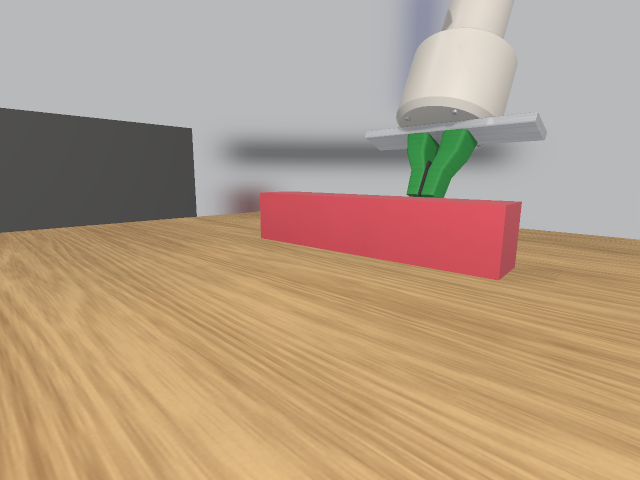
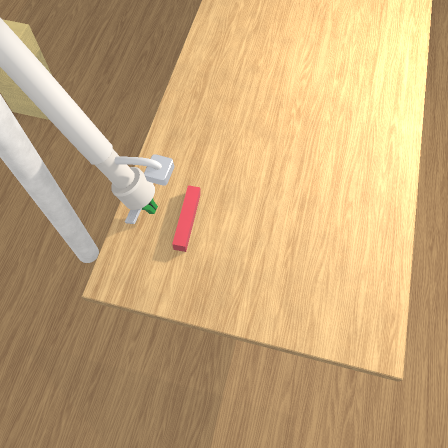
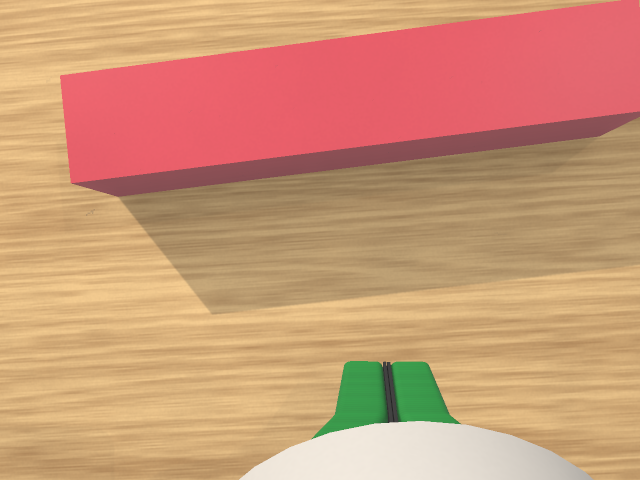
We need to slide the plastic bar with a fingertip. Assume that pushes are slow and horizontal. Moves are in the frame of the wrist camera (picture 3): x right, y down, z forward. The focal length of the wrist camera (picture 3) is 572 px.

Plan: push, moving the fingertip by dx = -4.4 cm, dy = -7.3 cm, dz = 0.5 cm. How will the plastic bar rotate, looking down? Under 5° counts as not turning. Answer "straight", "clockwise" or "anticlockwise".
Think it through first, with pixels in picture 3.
The push goes from (385, 388) to (207, 91).
In picture 3, it goes mostly up.
The center of mass is at (349, 108). Projected to the push's height, it's at (350, 97).
The push's line passes left of the center of mass.
Pushing up, left of the center of mass, turns it clockwise.
Answer: clockwise
